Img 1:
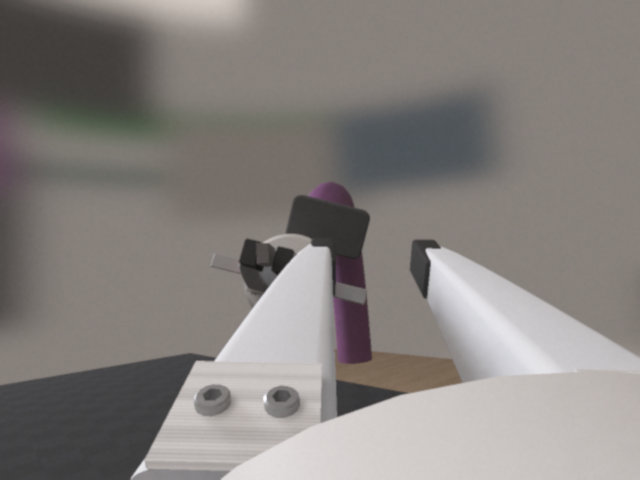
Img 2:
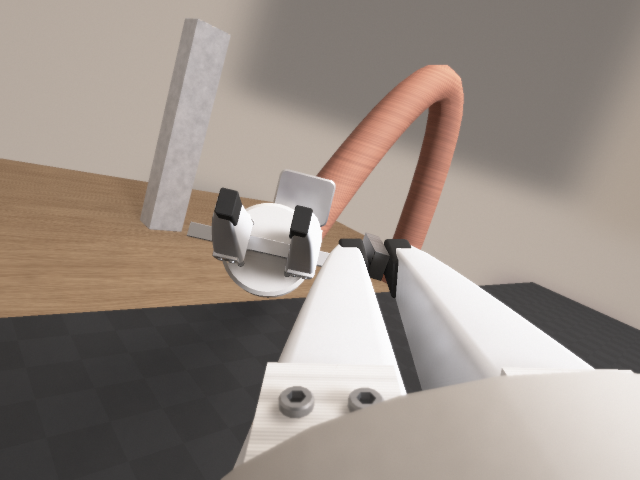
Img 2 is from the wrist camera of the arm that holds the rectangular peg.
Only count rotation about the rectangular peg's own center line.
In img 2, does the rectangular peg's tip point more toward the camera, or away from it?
Away
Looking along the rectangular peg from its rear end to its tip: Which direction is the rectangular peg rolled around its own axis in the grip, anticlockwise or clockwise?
Clockwise
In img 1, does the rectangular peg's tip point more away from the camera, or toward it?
Toward
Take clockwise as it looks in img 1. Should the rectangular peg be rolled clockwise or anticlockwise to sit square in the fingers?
Clockwise
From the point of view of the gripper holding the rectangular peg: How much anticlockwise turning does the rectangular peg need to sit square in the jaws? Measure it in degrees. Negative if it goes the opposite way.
18
